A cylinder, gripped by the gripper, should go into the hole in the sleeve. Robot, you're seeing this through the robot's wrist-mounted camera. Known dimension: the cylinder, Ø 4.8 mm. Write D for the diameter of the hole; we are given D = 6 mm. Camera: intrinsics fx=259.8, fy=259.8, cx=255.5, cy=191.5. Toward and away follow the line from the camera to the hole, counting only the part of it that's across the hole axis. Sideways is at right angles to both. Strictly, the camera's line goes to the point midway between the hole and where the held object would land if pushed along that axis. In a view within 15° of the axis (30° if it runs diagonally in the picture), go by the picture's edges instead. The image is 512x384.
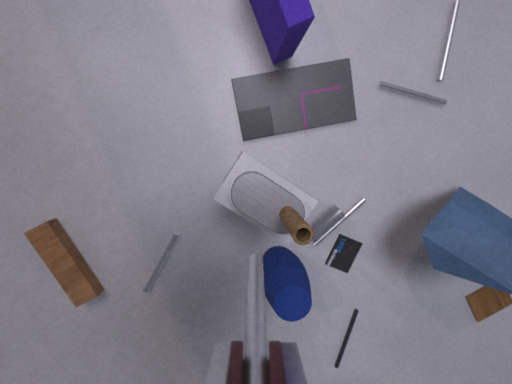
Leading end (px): [255, 259]
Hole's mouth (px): [303, 234]
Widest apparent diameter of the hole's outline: 15 px
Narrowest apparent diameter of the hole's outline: 14 px
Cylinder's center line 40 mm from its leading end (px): [255, 354]
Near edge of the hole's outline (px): [300, 228]
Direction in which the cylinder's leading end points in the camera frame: [0.00, -0.20, 0.98]
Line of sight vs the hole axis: 23°
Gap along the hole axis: 13.9 mm
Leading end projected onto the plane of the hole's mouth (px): [253, 245]
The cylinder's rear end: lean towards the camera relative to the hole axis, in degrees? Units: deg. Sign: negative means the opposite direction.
-1
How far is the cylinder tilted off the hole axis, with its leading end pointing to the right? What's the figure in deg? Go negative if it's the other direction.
4
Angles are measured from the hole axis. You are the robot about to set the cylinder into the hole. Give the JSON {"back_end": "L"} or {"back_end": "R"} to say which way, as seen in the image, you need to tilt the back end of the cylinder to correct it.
{"back_end": "R"}
